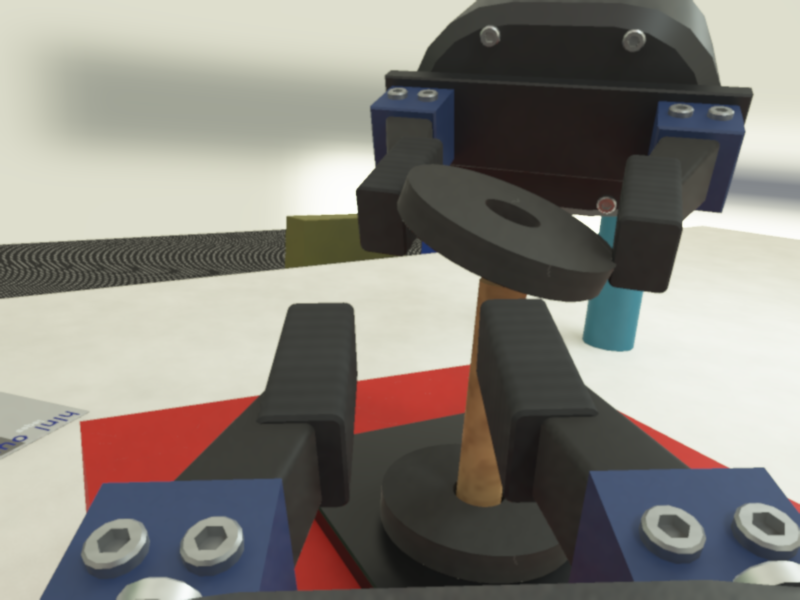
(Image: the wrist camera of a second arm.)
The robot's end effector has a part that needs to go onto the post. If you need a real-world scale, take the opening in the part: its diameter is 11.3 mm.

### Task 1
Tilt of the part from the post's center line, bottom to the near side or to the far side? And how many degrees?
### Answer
Far side, 10°
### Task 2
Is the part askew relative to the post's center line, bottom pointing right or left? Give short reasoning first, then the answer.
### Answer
Bottom at (499, 241)
10 mm back along its center line: (521, 194)
If it were straight, that would be at (505, 188)
The difference has a component of 16.8 px right
At about 5.45 px/mm, that's 16.8 / 5.45 = 3.1 mm
Its back end leans asin(3.1 / 10) = 18° that way, so its bottom points left
Final answer: Left
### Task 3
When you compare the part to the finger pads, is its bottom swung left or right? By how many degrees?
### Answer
Left, 19°
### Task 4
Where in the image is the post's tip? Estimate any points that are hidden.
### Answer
(503, 281)
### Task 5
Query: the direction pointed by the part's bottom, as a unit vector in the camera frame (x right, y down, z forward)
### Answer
[-0.34, 0.83, 0.45]
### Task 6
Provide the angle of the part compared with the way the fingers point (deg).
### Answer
76°
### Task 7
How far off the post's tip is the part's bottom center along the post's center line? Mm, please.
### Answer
7.8 mm
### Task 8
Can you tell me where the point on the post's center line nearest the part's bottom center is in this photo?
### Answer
(508, 242)
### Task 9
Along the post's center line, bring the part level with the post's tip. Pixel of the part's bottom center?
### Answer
(494, 281)
